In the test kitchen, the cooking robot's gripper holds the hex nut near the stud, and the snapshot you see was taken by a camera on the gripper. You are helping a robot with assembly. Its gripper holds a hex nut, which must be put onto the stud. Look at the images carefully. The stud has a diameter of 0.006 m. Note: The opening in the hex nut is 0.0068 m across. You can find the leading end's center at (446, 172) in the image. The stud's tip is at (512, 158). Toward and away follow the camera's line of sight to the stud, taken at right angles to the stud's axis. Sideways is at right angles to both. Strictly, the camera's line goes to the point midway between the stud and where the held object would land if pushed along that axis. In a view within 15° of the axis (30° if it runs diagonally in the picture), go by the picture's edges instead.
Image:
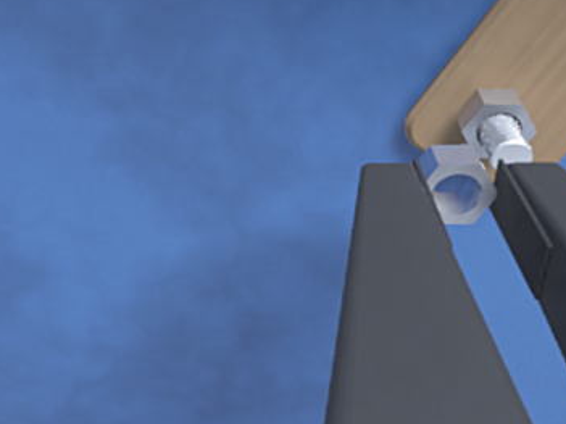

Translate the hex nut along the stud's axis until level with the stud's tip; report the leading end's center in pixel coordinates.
(440, 154)
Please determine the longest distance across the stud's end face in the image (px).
42
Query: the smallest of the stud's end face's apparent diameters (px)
33
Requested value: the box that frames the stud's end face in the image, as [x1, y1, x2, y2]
[491, 141, 533, 175]
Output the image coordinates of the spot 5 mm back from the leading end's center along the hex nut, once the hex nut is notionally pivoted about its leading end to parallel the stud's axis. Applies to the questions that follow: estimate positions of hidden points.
(453, 194)
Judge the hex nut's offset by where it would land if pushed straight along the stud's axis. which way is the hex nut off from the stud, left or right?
left
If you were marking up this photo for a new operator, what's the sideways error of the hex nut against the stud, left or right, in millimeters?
Left, 9.0 mm
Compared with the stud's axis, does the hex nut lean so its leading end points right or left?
left
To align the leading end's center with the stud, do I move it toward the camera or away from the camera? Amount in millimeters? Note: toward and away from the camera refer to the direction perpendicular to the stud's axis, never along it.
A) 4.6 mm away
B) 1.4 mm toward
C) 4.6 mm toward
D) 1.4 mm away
A
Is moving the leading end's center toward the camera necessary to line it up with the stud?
no
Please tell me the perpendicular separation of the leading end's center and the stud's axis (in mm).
10.1
